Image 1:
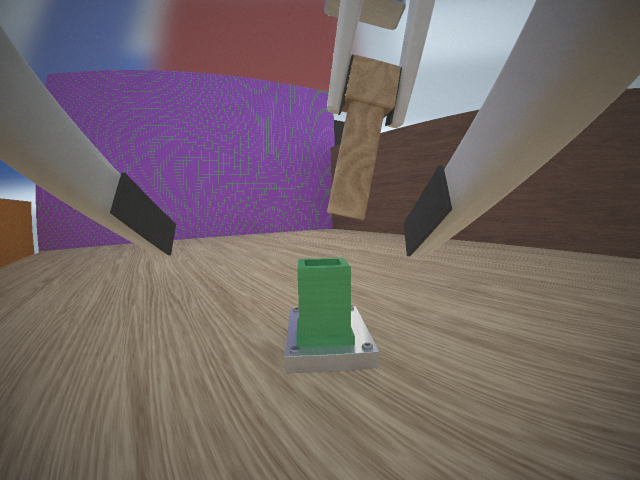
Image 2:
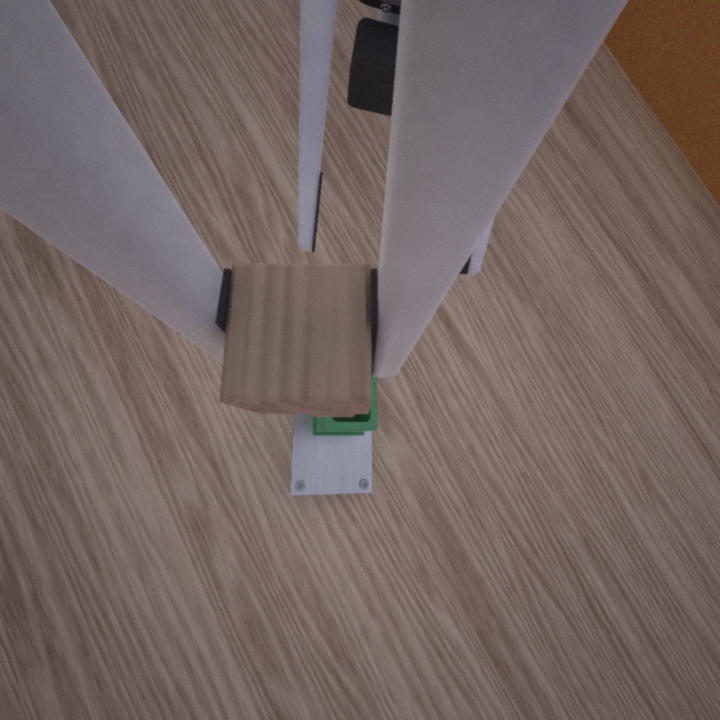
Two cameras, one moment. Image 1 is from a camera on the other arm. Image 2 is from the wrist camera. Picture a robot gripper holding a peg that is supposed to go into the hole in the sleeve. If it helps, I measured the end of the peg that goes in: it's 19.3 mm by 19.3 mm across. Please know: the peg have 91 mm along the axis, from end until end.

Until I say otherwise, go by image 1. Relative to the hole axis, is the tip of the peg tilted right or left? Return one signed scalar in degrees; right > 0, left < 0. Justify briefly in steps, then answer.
Tip at (344, 216)
50 mm back along its center line: (361, 130)
If it were straight, that would be at (342, 128)
The difference has a component of 19.0 px right
At about 1.76 px/mm, that's 19.0 / 1.76 = 10.8 mm
Its back end leans asin(10.8 / 50) = 12° that way, so its tip points left
=> -12
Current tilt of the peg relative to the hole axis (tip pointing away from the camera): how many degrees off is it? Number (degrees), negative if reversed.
-1
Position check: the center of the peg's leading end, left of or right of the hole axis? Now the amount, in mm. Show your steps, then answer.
Tip at (344, 216), hole at (322, 262)
Gap along the axis ≈ 25.5 mm
Pushed straight in, it lands at (345, 261)
Its miss has a component of 22.7 px right
Scale that way ≈ 1.77 px/mm
Offset = 22.7 / 1.77 = 12.8 mm
=> right, 12.8 mm
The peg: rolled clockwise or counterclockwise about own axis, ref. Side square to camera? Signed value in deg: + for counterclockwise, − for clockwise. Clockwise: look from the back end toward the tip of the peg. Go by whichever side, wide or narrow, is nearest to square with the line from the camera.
+8
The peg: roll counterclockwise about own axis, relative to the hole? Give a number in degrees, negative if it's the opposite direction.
0
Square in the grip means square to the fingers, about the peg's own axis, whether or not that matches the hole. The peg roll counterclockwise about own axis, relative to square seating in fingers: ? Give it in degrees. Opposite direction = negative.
0
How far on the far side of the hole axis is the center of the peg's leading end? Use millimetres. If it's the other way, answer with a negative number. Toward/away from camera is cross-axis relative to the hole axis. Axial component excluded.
+1.2
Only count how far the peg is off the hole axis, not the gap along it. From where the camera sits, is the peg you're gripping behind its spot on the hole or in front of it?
Behind
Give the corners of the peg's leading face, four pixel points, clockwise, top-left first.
(327, 212), (357, 218), (363, 220), (330, 213)
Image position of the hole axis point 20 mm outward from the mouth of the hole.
(321, 226)
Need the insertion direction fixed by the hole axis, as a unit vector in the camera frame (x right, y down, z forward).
[0.02, 0.99, 0.11]
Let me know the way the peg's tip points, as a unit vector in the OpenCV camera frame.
[-0.20, 0.98, 0.09]
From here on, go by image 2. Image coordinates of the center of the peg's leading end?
(334, 395)
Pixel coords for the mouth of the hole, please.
(351, 402)
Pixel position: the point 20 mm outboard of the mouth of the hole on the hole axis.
(359, 397)
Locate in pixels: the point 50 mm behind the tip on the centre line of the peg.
(321, 372)
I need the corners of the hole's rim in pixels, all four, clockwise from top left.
(332, 382), (370, 383), (370, 422), (331, 421)
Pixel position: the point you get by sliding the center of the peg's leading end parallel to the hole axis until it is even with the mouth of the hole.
(326, 401)
